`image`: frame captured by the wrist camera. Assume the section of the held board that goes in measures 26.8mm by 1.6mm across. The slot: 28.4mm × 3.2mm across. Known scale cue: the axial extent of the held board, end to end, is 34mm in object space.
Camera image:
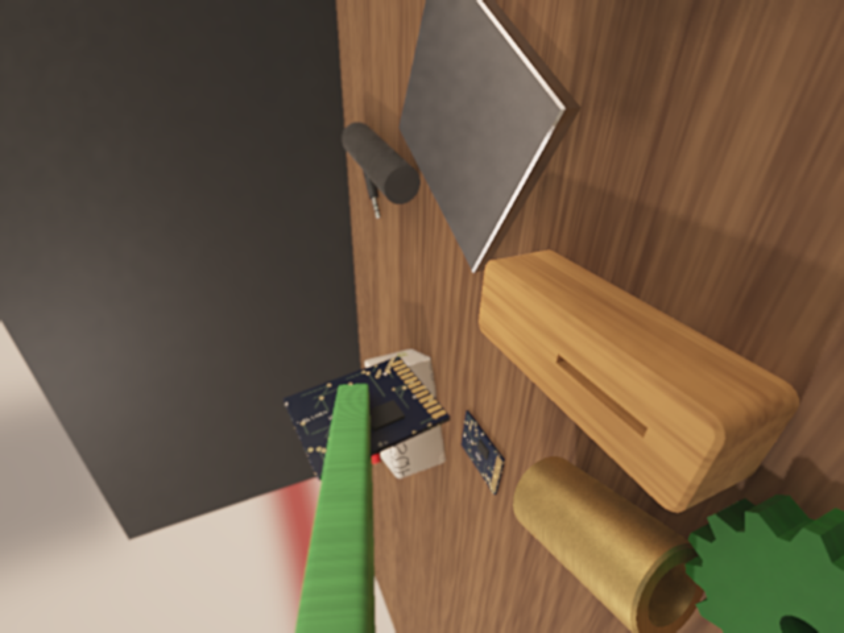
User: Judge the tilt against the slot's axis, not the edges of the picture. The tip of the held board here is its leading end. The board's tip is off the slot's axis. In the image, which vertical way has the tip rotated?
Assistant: Up
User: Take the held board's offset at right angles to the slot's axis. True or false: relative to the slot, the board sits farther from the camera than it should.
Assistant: True
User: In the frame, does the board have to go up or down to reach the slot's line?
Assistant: It has to go down in the frame.
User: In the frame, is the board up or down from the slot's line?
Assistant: It's up from the line in the frame.
